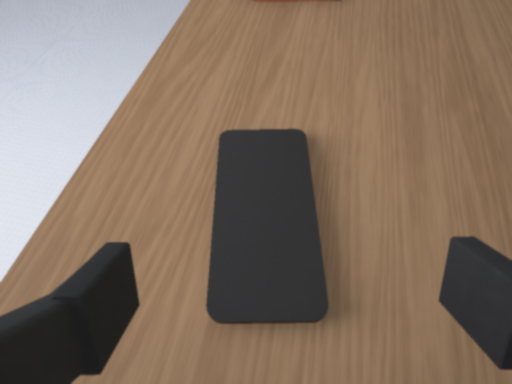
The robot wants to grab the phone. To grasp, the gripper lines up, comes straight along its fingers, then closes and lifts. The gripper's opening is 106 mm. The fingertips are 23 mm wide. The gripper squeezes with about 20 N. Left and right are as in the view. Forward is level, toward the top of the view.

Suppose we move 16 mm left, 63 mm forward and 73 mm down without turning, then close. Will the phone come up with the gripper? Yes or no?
Yes

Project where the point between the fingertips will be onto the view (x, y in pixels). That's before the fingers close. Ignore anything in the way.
[251, 212]

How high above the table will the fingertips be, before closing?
13 mm
